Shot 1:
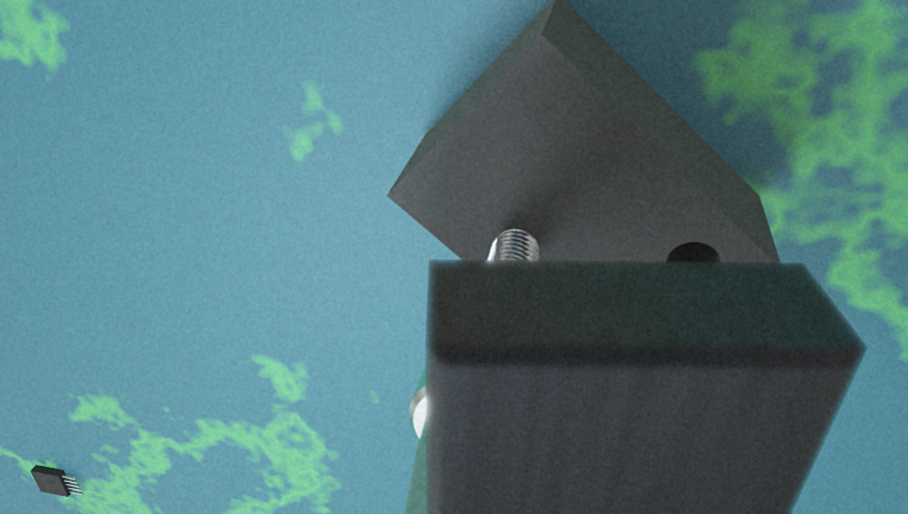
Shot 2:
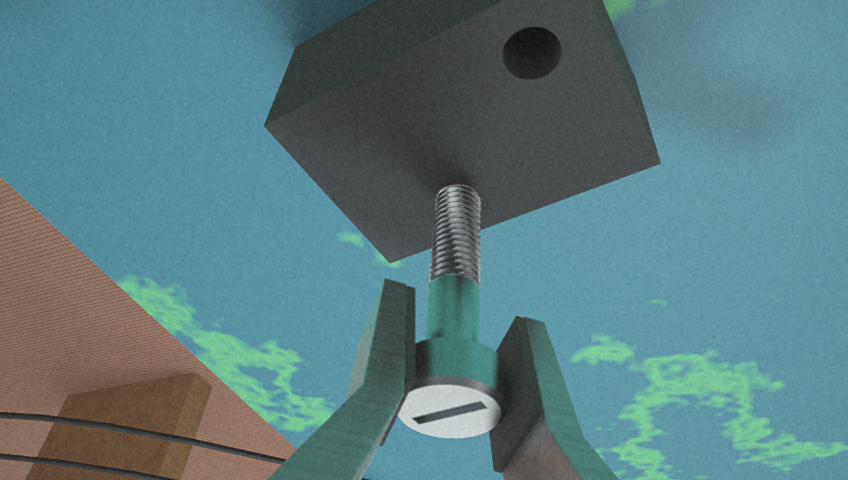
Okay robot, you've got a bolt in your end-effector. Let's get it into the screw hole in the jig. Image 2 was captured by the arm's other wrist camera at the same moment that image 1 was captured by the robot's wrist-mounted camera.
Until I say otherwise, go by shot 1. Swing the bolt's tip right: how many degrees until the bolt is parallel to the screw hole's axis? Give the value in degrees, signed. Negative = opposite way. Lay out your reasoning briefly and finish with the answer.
Tip at (516, 247)
10 mm back along its center line: (509, 274)
If it were straight, that would be at (509, 274)
The difference has a component of 0.0 px left
At about 5.01 px/mm, that's 0.0 / 5.01 = 0.0 mm
Its rear end leans asin(0.0 / 10) = 0° that way
Answer: 0
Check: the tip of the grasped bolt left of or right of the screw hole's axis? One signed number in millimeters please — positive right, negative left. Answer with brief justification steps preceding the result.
Tip at (516, 247), screw hole at (693, 264)
Gap along the axis ≈ 2.8 mm
Pushed straight in, it lands at (518, 240)
Its miss has a component of 175.7 px left
Scale that way ≈ 4.89 px/mm
Offset = 175.7 / 4.89 = 35.9 mm
Answer: -35.9
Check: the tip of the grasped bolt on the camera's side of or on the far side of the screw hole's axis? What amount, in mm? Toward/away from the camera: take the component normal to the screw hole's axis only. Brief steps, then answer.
Shot 1: tip at (516, 247), screw hole at (693, 264)
Shot 2: tip at (458, 199), screw hole at (531, 54)
Let g be the gap along the axis, d the offset away from shot 1's camera, and s the offset to the right in shot 1
s ≈ -35.9 mm
In shot 1 it looks -7.4 mm out along the axis: 0.55 g + 0.81 d + 0.18 s = -7.4
In shot 2 it looks -18.7 mm across the axis (right is positive): 0.89 d + 0.45 s = -18.7
Solving: g = 2.5 mm, d = -2.9 mm
Answer: camera's side, 2.9 mm
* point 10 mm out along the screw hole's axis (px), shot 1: (696, 292)
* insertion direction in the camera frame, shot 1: [0.21, -0.54, 0.81]
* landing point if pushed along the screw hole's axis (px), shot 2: (458, 191)
